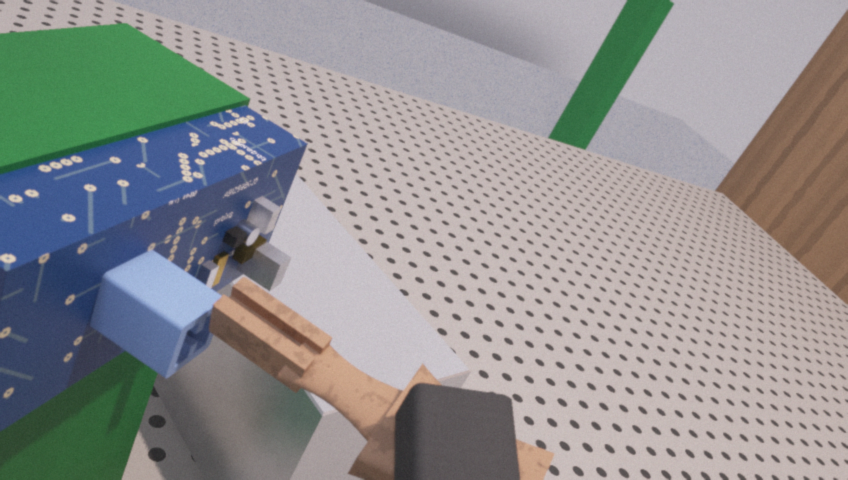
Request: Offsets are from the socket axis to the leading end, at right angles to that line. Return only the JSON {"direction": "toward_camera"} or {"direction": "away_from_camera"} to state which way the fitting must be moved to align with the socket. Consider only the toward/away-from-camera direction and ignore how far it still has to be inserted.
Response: {"direction": "away_from_camera"}
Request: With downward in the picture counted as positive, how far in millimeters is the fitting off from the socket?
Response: -6.5 mm
